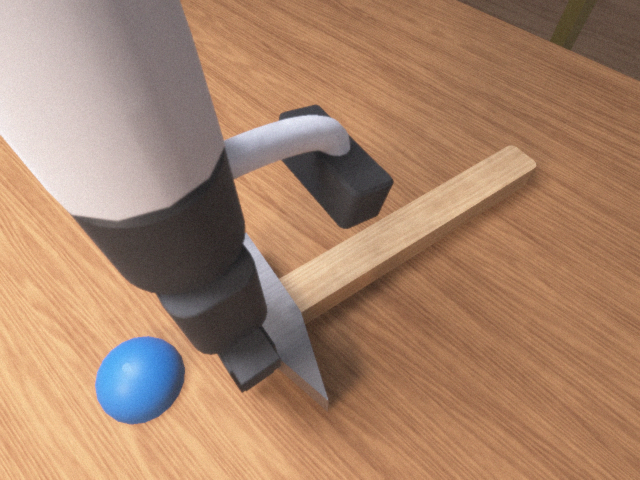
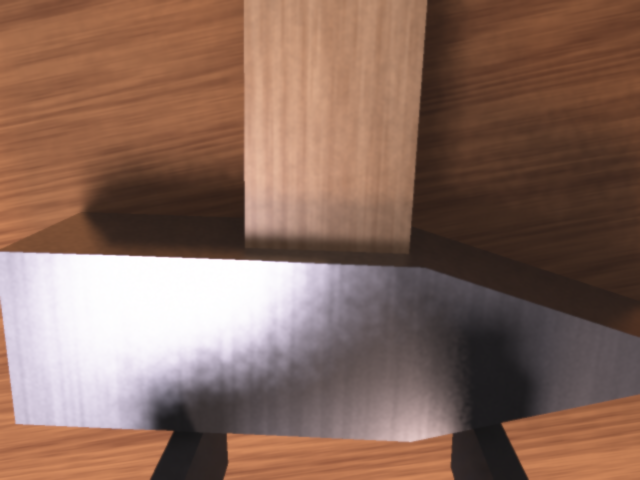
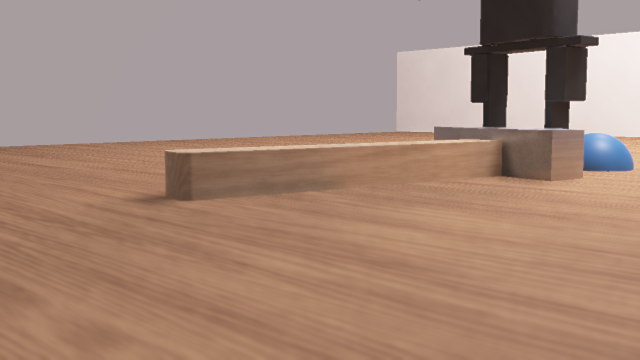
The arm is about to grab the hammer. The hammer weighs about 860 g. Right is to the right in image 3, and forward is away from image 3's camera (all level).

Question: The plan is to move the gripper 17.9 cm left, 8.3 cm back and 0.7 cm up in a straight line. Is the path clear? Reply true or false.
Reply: false
